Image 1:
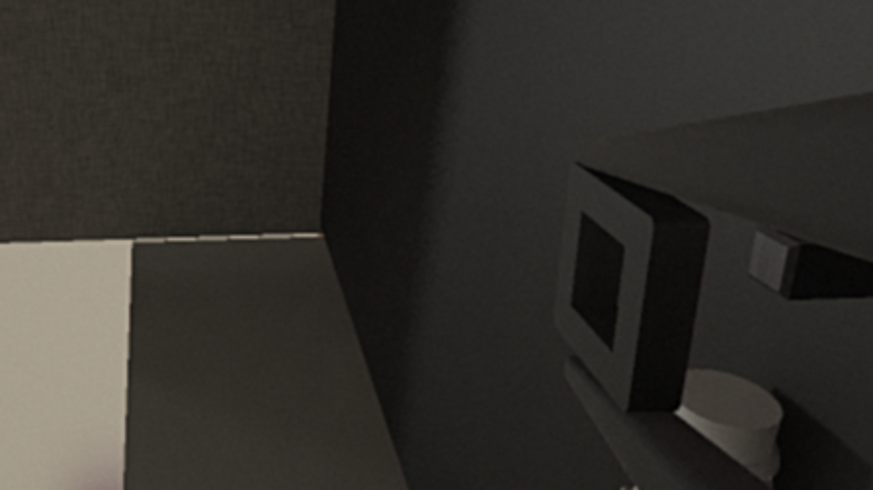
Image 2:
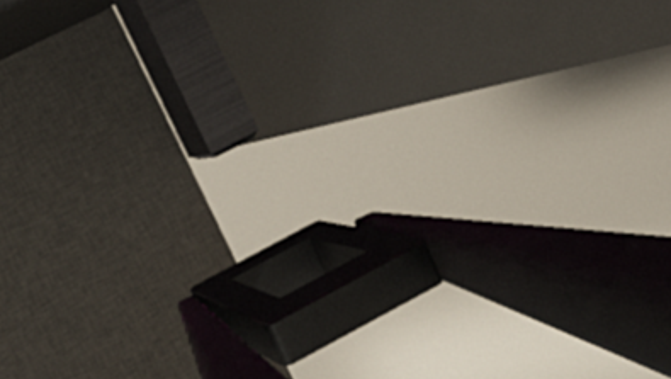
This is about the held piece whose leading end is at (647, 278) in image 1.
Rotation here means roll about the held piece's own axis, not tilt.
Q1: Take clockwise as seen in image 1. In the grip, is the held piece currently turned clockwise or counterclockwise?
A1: Clockwise
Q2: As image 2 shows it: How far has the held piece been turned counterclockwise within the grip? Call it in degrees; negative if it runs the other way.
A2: 8
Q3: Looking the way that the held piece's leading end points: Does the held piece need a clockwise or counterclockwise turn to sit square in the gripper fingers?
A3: Counterclockwise
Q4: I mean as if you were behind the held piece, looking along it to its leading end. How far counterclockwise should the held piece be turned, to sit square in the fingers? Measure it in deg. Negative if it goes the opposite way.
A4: 8
